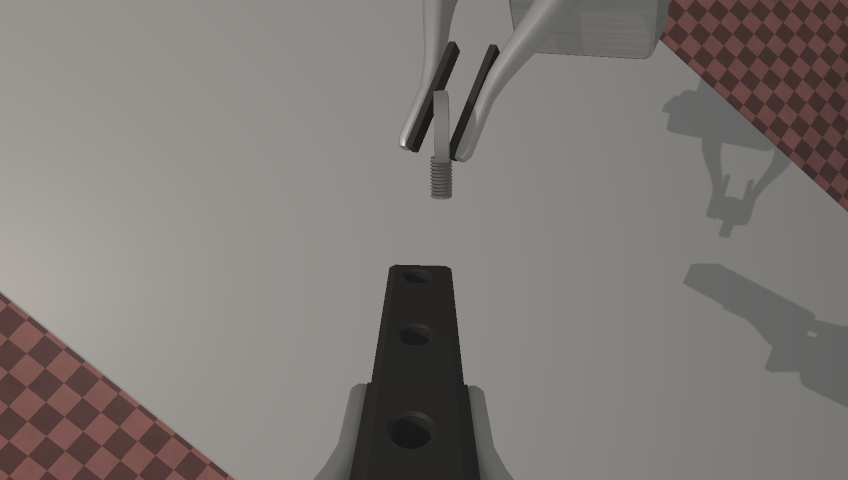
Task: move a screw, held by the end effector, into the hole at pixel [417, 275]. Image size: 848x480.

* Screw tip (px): (441, 196)
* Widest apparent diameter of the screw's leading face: 21 px
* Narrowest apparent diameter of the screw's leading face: 6 px
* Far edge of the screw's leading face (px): (441, 193)
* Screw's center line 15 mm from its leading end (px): (441, 141)
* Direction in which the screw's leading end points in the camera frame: [0.02, 0.94, 0.35]
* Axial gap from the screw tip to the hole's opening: 19.3 mm
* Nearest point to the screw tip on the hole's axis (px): (418, 207)
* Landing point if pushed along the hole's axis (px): (438, 260)
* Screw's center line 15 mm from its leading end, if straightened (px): (443, 141)
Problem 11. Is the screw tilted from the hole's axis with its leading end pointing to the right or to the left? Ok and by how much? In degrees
3° right
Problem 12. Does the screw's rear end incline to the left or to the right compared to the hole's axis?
Left
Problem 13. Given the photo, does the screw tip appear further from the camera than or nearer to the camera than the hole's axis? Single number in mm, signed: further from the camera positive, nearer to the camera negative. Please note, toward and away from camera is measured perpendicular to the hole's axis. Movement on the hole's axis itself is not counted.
+9.7
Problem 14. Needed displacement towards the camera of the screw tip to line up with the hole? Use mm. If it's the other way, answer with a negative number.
+9.7
